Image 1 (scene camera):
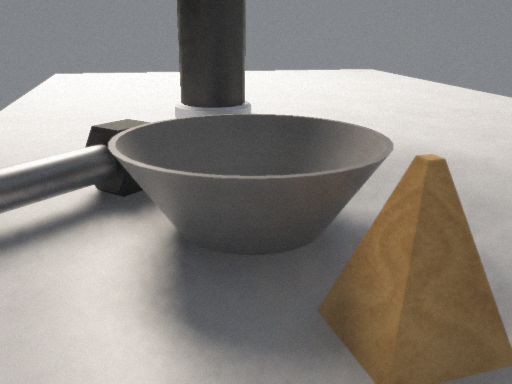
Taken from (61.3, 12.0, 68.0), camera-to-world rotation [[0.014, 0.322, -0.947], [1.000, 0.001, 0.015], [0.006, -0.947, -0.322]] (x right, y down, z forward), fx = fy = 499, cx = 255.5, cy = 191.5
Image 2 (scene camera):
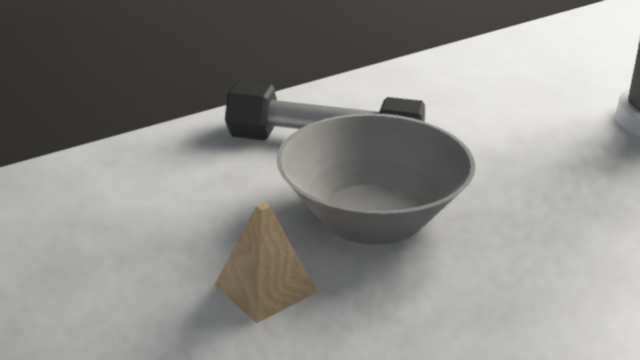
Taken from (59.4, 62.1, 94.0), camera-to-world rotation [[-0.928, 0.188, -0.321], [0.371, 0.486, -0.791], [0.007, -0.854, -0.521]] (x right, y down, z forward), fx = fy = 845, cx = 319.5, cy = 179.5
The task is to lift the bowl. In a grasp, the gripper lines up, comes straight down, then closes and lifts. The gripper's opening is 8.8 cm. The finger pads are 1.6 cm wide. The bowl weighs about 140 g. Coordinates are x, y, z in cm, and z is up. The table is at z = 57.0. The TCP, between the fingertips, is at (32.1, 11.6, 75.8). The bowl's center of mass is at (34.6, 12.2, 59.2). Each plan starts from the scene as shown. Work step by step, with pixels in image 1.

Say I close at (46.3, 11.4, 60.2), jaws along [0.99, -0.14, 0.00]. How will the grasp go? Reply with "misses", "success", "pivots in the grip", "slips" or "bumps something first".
Open fingertips: (199, 348) and (247, 218)
Their height above the table: 3.2 cm
Way in: a finger hits the bowl at (229, 176).
Answer: bumps something first

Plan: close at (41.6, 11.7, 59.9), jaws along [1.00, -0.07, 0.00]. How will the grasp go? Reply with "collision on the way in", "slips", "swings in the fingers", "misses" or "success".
Open fingertips: (228, 272) and (247, 190)
Their height above the table: 2.9 cm
Way in: clear.
The fingers overlap it by 2.2 cm from their tips.
Width at the pads: 2.0 cm
Once gripped, the pads press on it about 20° from head-on.
Weight: about 140 g
Center of mass: (251, 188), 6.5 cm horizontally from the middle of where it's gripped
That's more twist than the pads can resist.
Answer: swings in the fingers
